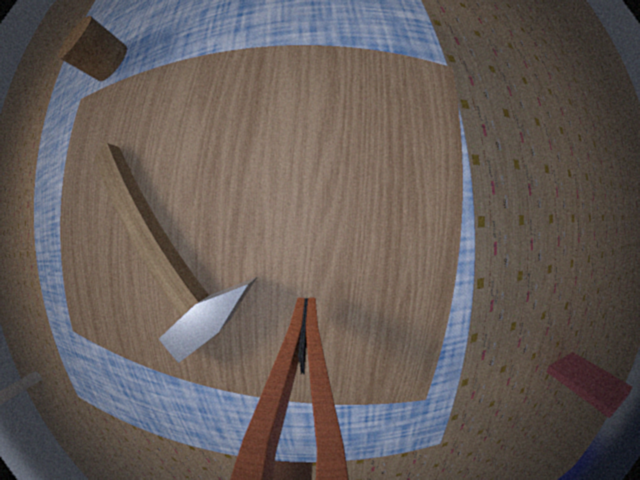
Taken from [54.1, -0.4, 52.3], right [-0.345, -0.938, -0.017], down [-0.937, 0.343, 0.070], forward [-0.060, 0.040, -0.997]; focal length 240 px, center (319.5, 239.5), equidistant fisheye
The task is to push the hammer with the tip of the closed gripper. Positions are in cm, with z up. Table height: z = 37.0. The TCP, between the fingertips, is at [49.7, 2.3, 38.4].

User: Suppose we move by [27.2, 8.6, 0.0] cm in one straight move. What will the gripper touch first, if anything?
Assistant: Nothing

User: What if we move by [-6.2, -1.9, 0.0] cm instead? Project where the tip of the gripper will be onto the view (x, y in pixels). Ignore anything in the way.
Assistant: [365, 374]

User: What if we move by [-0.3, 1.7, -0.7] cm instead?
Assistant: [284, 316]
